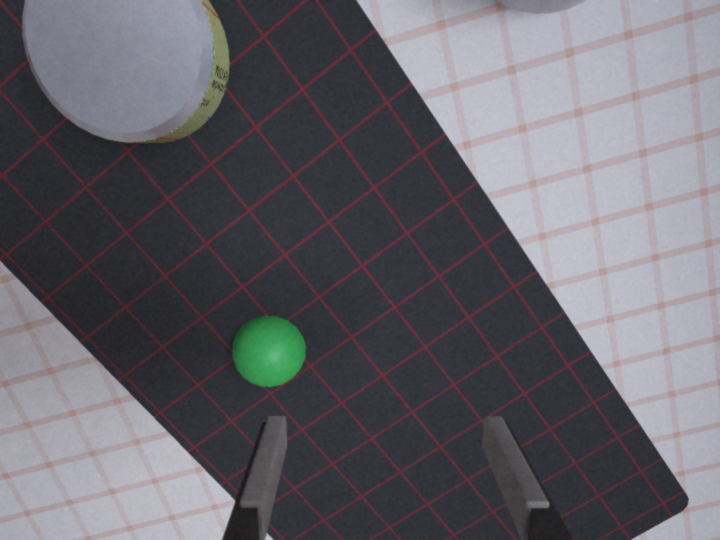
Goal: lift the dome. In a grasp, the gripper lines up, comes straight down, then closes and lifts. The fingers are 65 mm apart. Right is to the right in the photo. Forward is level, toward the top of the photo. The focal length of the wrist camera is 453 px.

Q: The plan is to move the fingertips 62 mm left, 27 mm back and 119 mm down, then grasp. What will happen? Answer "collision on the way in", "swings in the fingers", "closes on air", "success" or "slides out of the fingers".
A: success
